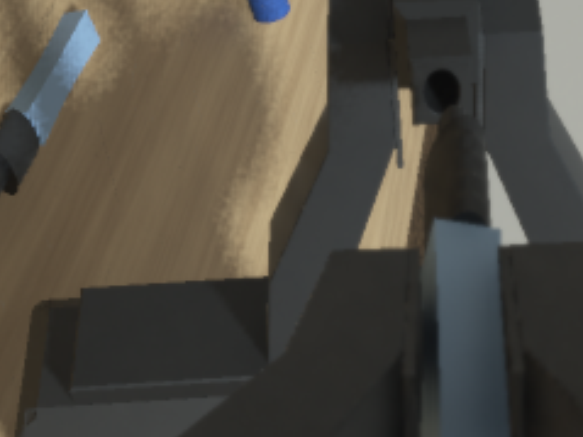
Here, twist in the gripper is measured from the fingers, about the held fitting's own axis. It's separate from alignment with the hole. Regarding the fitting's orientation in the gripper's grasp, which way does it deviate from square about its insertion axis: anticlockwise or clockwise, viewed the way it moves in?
Clockwise
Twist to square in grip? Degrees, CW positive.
-14°
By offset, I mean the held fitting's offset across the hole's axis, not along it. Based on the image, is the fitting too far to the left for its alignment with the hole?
No
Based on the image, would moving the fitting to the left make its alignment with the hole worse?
No
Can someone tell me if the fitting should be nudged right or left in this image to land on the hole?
It should be nudged left.
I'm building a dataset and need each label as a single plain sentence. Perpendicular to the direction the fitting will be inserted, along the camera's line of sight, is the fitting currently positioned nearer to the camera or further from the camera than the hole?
It is positioned nearer to the camera.
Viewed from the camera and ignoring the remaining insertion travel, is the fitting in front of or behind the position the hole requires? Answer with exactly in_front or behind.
in_front
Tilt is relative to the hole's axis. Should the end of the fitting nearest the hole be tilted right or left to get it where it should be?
left
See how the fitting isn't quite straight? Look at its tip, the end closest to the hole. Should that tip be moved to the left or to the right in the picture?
Left
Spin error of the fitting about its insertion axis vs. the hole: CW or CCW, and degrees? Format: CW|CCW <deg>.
CW 14
